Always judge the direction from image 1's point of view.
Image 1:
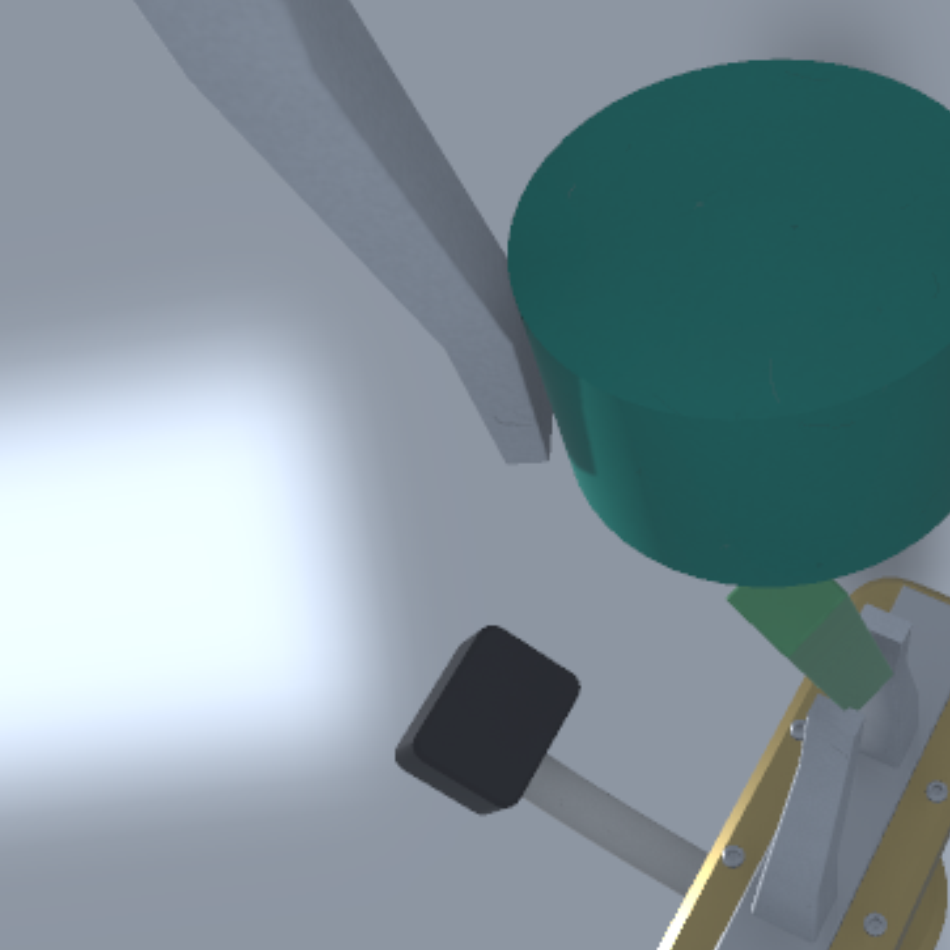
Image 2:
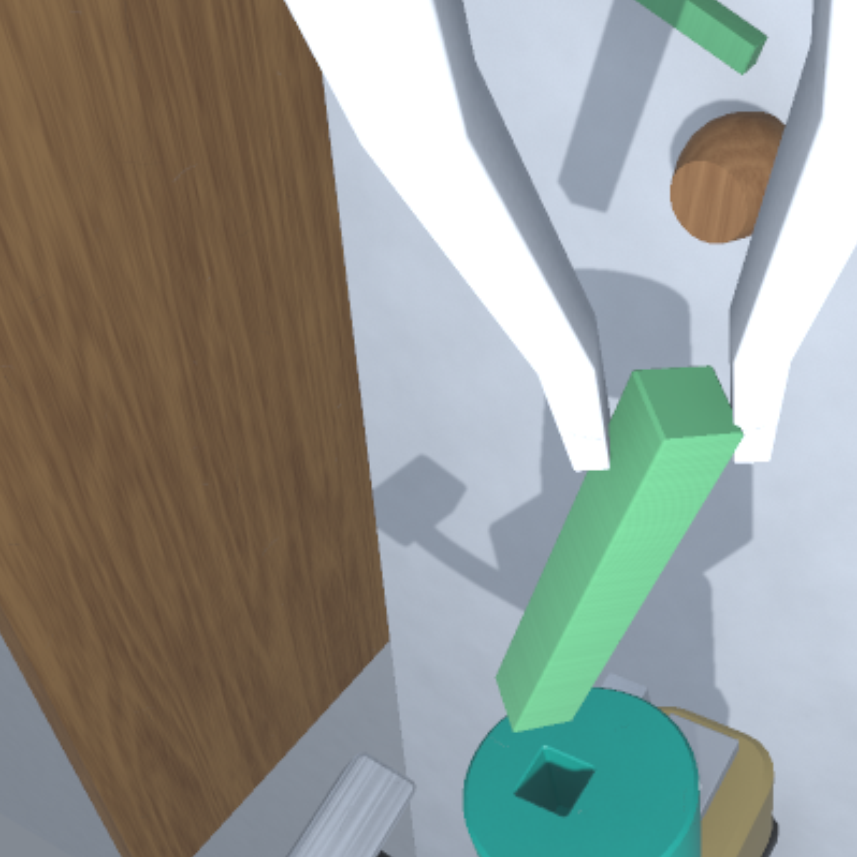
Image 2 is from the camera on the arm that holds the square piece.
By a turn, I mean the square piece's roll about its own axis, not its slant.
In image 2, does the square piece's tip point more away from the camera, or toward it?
Away
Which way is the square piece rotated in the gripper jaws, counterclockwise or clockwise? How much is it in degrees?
Clockwise, 20°
